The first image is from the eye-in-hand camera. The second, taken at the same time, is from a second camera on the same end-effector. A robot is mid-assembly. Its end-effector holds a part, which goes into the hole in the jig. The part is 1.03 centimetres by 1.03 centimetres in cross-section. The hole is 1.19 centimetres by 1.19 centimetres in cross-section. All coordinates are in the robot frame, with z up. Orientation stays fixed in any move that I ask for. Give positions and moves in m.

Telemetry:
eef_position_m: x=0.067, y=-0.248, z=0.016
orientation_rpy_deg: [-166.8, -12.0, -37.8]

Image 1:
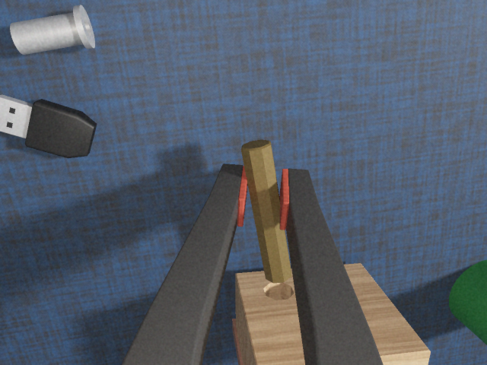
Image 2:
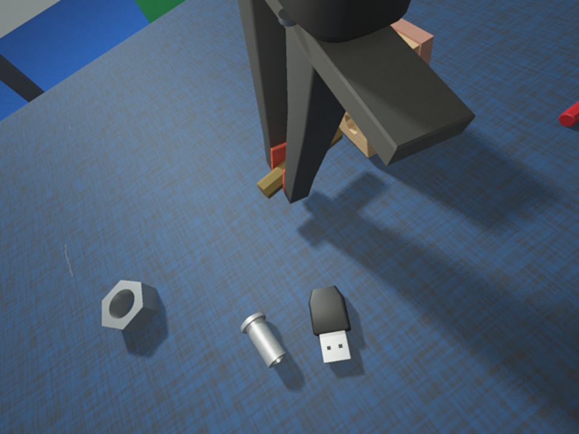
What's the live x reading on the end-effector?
0.067 m
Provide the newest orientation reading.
[-166.8, -12.0, -37.8]
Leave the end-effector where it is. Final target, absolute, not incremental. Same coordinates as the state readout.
x=0.067, y=-0.248, z=0.016
